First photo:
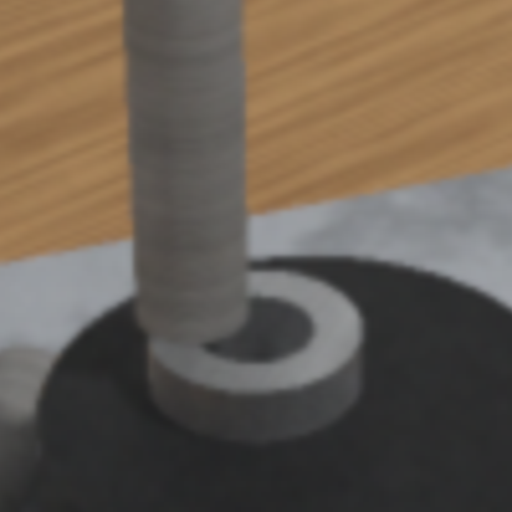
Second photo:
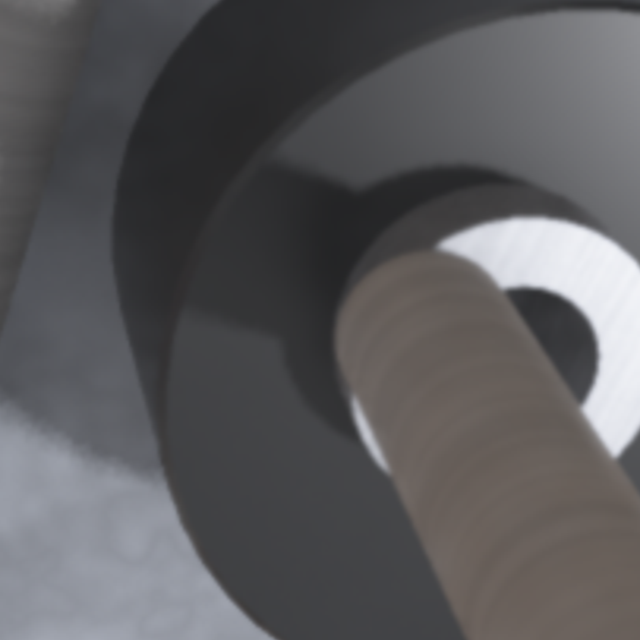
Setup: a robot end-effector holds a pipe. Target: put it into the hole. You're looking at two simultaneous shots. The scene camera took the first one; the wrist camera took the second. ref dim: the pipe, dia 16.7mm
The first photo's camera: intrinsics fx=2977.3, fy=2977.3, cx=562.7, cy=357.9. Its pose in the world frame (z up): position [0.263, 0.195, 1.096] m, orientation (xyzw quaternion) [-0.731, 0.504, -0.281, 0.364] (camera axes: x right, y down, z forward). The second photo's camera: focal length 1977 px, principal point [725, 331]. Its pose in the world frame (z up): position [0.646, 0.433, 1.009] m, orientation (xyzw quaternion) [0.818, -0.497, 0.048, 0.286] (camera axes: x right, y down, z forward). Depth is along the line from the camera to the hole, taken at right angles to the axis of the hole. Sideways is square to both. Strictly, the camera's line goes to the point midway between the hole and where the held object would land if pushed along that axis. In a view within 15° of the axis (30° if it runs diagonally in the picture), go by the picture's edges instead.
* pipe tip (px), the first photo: [192, 311]
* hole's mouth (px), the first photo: [255, 329]
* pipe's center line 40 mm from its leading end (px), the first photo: [185, 78]
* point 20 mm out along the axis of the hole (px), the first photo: [252, 215]
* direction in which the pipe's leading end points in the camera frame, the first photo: [-0.05, 0.81, 0.58]
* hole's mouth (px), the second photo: [513, 369]
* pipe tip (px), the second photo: [423, 332]
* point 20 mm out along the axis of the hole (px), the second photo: [575, 467]
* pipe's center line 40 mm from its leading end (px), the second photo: [546, 551]
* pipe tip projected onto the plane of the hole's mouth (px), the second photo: [423, 331]
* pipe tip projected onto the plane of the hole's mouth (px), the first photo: [192, 312]
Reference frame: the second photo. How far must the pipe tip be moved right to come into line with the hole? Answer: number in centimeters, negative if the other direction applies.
+0.55
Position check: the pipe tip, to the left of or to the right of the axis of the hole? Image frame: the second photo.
left
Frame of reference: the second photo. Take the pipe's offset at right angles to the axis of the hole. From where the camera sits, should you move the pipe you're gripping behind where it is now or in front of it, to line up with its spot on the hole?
Behind
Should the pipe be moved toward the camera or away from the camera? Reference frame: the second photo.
away from the camera
